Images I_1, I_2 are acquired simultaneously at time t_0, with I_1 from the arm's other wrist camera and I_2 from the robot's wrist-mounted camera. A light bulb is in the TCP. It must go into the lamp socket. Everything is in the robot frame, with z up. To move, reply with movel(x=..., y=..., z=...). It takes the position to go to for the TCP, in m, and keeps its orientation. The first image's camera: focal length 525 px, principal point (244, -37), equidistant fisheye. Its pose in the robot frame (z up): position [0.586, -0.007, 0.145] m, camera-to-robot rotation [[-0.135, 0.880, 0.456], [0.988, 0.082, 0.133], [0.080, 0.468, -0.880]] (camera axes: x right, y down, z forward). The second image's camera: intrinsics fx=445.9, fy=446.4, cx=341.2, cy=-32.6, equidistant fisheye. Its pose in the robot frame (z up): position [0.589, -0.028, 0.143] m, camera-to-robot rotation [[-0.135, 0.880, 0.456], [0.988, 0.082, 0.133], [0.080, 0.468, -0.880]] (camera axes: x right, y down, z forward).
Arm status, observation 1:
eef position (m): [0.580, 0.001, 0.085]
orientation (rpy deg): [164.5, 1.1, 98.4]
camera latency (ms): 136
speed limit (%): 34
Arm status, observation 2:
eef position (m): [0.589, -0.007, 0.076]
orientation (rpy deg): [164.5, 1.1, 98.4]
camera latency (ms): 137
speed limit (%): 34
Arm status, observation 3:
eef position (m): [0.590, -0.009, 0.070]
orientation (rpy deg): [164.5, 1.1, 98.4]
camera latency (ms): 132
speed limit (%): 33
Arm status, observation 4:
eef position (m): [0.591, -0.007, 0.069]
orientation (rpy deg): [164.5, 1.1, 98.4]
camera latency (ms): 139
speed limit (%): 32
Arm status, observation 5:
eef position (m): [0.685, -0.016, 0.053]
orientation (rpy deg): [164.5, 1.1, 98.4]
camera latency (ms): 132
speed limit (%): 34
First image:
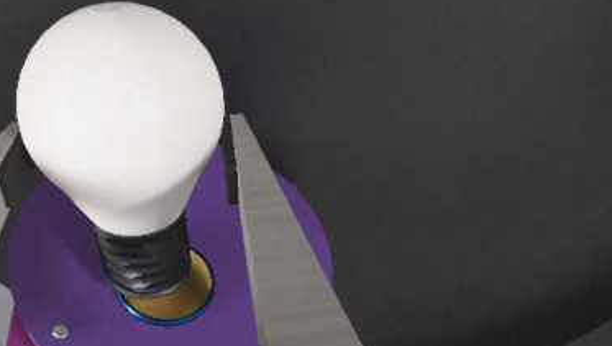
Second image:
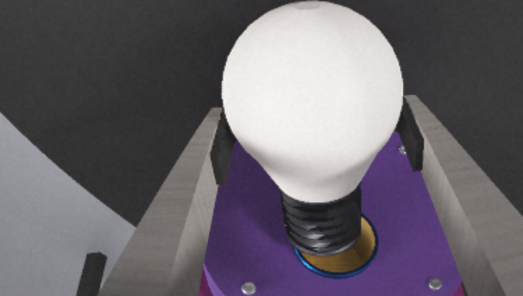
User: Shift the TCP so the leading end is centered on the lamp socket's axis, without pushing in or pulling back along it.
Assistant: movel(x=0.685, y=-0.011, z=0.053)

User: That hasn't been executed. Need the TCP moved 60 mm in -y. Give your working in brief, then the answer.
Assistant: Now at [0.685, -0.016, 0.053]
Move by [0.000, -0.060, 0.000]
x: 0.685 + 0.000 = 0.685
y: -0.016 - 0.060 = -0.076
z: 0.053 + 0.000 = 0.053
Answer: movel(x=0.685, y=-0.076, z=0.053)
